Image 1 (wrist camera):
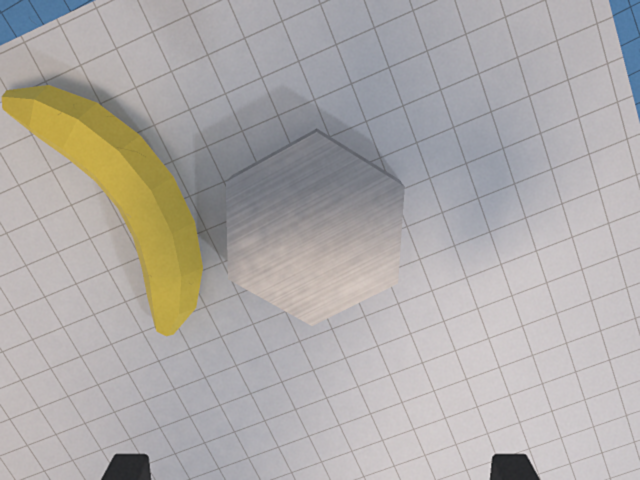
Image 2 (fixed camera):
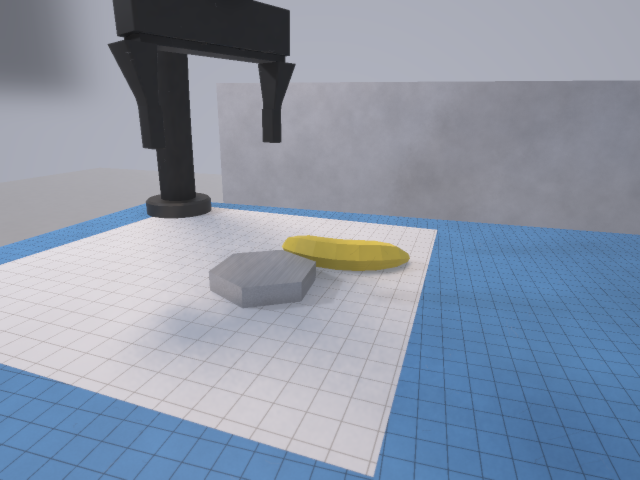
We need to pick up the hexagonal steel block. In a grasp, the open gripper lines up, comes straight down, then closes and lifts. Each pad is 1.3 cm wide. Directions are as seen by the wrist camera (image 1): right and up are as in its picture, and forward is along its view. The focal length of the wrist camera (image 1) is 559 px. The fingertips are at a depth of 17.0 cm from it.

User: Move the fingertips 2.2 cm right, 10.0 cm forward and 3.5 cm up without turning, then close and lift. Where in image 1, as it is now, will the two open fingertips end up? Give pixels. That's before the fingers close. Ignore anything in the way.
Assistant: [258, 316] and [471, 316]

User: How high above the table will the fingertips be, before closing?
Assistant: 0.7 cm

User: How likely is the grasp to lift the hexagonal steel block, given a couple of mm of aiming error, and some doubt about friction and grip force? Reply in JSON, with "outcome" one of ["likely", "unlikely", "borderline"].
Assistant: {"outcome": "unlikely"}
